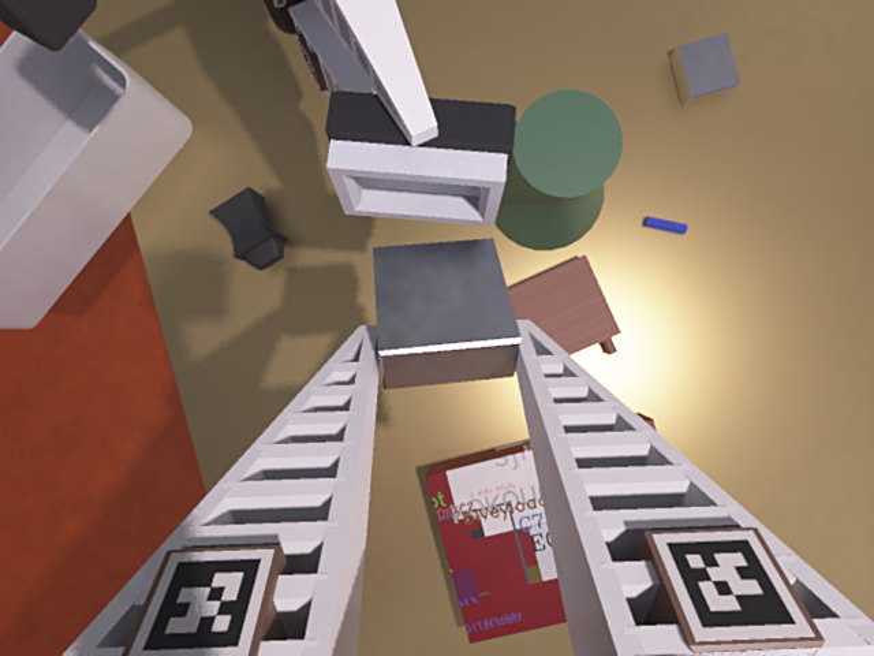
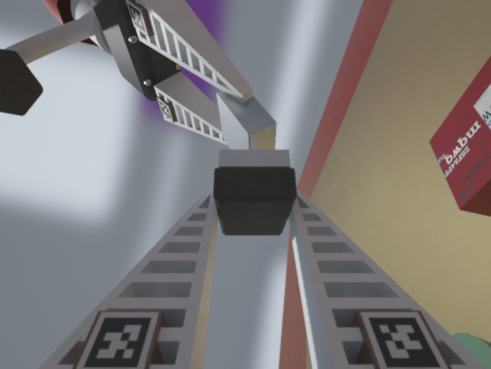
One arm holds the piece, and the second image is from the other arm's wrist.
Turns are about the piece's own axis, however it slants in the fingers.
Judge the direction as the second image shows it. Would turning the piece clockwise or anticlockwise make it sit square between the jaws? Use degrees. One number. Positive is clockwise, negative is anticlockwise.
1
